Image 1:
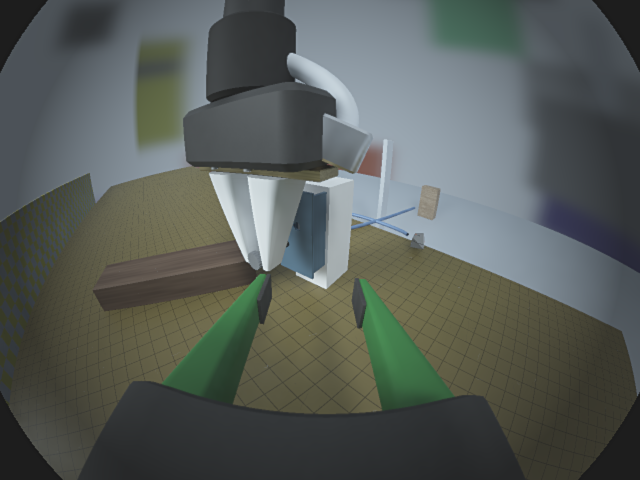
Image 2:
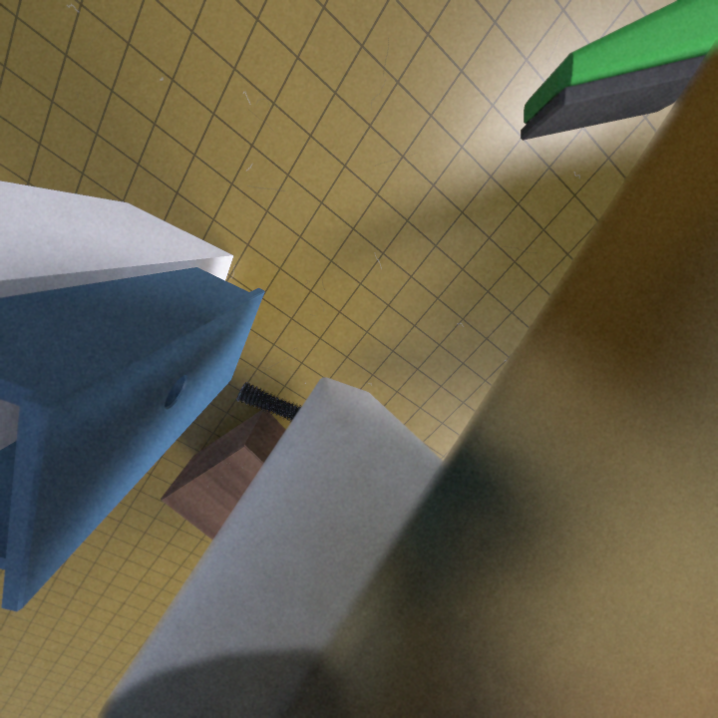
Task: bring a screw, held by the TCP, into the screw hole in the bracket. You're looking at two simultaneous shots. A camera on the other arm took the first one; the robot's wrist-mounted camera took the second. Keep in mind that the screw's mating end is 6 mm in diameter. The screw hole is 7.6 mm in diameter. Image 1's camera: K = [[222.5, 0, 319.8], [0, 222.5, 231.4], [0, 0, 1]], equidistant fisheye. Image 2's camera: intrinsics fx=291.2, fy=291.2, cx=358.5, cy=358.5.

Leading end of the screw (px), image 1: (287, 243)
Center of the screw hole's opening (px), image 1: (296, 226)
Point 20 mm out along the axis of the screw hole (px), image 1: (280, 234)
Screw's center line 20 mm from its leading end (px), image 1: (269, 252)
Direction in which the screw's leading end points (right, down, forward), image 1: [0.59, -0.33, 0.74]
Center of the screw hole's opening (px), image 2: (176, 391)
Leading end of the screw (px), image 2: (241, 391)
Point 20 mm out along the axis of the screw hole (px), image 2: (260, 425)
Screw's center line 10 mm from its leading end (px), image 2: (275, 405)
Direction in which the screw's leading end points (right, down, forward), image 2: [-0.89, -0.42, -0.17]
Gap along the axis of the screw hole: 11.2 mm
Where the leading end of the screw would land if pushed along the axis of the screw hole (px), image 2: (201, 374)
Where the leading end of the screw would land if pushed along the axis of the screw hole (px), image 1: (295, 238)
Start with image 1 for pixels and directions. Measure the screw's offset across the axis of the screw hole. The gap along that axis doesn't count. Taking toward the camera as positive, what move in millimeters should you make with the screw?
8.2 mm
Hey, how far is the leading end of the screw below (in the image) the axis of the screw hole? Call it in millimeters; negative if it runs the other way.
9.2
